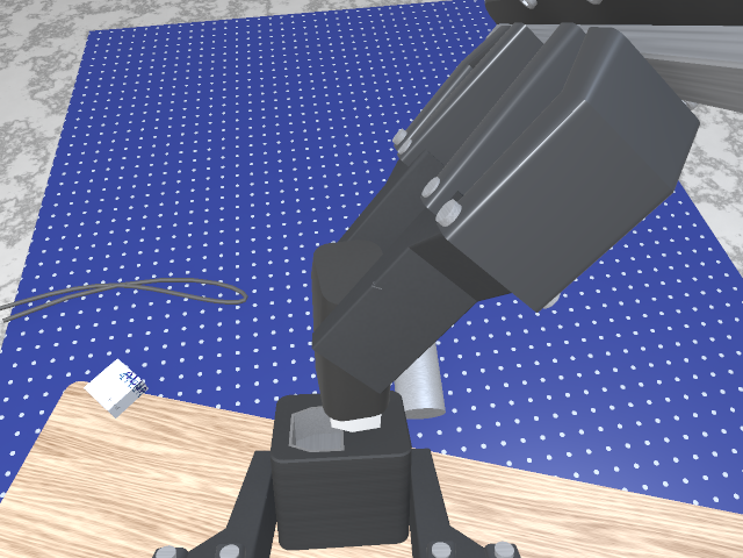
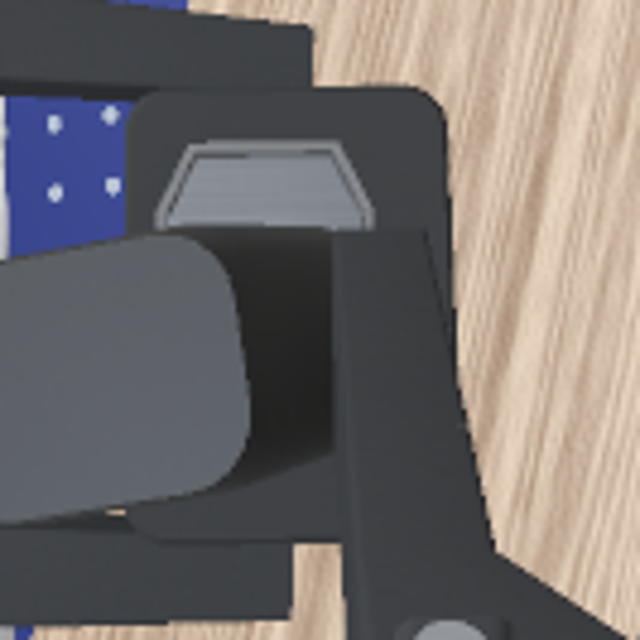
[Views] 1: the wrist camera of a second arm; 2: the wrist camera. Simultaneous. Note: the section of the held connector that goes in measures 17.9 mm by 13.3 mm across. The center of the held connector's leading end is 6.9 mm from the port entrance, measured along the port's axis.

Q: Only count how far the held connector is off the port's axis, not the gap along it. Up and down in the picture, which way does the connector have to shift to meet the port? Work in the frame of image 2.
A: Up
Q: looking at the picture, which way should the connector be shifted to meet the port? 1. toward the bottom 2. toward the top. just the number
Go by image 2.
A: 2
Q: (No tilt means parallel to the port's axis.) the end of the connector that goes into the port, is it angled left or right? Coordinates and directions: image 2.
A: right
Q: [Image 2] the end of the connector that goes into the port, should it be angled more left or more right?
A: left
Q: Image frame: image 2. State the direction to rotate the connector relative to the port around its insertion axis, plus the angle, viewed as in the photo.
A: clockwise, 9°
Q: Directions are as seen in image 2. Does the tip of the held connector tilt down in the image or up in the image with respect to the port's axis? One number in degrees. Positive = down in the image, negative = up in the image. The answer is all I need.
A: -1
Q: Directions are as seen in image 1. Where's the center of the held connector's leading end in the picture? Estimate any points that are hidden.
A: x=350, y=405
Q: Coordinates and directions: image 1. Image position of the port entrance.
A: x=316, y=428
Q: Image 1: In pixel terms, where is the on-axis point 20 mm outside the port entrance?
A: x=313, y=370
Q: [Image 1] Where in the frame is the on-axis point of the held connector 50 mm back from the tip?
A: x=353, y=271
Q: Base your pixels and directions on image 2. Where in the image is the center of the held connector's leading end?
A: x=273, y=346
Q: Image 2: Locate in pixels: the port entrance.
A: x=264, y=228
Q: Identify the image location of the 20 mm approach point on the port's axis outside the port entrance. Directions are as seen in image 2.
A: x=265, y=221
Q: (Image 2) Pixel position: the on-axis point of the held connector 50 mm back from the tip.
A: x=84, y=377
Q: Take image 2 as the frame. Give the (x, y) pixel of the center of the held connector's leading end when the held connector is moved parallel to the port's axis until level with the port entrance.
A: x=272, y=344
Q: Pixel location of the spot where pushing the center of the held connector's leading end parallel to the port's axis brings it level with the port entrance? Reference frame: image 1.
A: x=351, y=425
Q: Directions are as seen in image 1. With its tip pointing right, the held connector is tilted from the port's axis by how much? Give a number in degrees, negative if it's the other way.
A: -1
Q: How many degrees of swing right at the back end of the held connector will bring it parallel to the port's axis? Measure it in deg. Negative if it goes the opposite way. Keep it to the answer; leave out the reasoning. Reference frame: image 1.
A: -1
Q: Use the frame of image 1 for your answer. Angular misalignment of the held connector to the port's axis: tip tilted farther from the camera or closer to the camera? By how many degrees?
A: Farther, 15°
